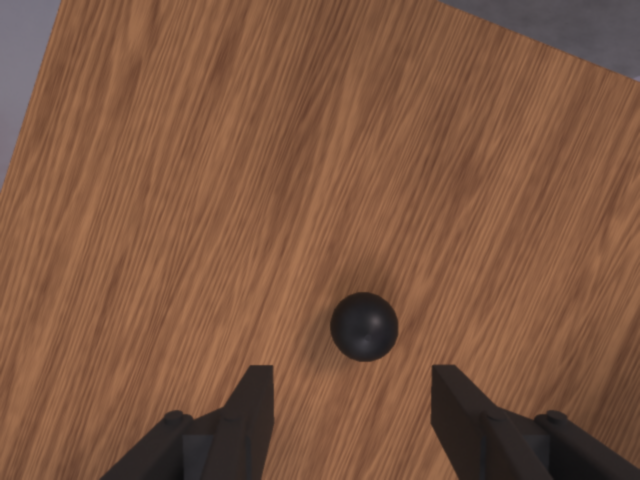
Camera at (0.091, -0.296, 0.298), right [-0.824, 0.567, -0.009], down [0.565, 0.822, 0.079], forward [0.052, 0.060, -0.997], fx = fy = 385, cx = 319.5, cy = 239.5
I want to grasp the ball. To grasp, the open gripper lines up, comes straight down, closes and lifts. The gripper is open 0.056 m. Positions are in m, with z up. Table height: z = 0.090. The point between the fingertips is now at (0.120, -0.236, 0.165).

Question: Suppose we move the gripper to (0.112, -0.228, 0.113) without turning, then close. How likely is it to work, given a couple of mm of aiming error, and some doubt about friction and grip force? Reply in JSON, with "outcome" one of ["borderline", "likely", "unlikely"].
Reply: {"outcome": "borderline"}

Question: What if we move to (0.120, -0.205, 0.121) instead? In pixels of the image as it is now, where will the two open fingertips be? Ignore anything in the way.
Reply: (322, 400) and (439, 400)

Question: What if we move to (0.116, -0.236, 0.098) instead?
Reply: (294, 330) and (400, 330)
